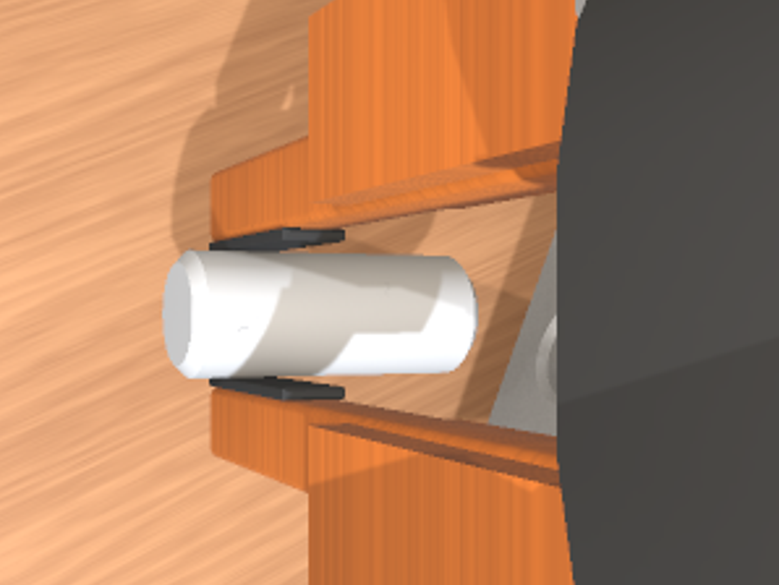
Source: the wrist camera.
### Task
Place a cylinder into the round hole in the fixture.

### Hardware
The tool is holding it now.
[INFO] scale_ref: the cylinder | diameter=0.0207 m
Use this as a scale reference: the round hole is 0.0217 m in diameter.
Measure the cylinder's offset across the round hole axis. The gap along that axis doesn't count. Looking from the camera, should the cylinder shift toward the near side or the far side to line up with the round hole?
Near side
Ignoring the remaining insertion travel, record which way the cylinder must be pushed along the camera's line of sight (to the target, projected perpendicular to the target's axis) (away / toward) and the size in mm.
Toward, 2.1 mm
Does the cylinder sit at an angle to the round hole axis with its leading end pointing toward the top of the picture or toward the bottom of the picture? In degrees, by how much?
24 deg up
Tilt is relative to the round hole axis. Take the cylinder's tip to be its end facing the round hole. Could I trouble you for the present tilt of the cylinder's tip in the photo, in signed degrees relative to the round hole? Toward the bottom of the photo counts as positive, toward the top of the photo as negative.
-24°
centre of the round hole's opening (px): (584, 343)
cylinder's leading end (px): (452, 314)
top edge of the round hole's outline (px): (615, 291)
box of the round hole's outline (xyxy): [541, 289, 631, 397]
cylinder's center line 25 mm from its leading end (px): (323, 314)
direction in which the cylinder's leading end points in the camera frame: [0.94, 0.00, 0.35]
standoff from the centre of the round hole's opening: 25.6 mm
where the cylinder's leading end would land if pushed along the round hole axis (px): (559, 372)
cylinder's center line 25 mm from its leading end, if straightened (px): (337, 252)
